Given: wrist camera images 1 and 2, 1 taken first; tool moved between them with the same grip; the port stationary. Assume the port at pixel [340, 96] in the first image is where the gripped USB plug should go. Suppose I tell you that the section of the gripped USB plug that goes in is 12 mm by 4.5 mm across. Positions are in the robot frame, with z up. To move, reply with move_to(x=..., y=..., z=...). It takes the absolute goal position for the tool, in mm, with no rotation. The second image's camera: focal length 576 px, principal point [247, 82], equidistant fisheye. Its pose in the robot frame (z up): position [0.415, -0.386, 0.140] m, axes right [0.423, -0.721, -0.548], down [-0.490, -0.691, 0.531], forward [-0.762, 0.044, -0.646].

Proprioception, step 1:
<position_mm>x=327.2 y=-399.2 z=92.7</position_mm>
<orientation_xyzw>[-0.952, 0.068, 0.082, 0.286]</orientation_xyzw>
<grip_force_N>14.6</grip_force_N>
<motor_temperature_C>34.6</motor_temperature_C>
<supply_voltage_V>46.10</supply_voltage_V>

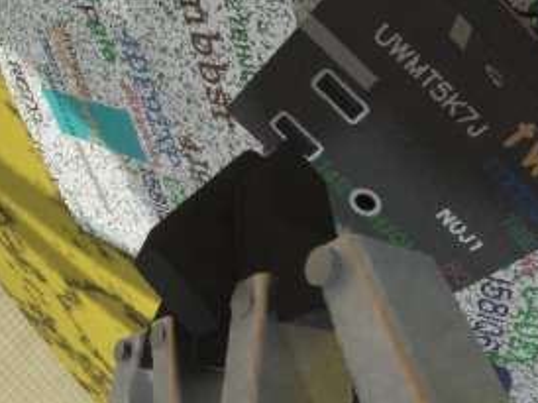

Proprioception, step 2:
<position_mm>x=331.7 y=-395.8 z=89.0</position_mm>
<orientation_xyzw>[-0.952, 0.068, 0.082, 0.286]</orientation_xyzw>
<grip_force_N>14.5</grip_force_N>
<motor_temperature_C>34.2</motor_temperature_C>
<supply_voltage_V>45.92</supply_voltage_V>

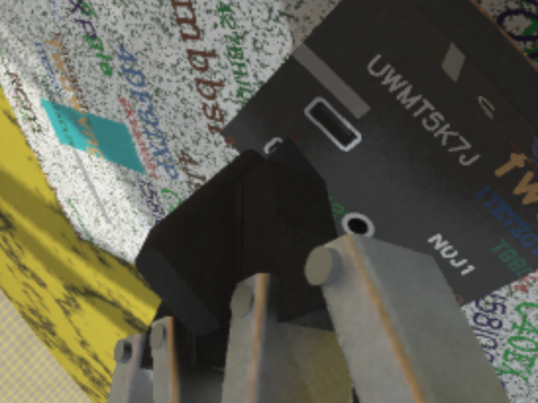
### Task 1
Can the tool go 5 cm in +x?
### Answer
move_to(x=381.7, y=-395.8, z=89.0)

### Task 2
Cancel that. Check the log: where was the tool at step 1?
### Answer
x=327.2 y=-399.2 z=92.7
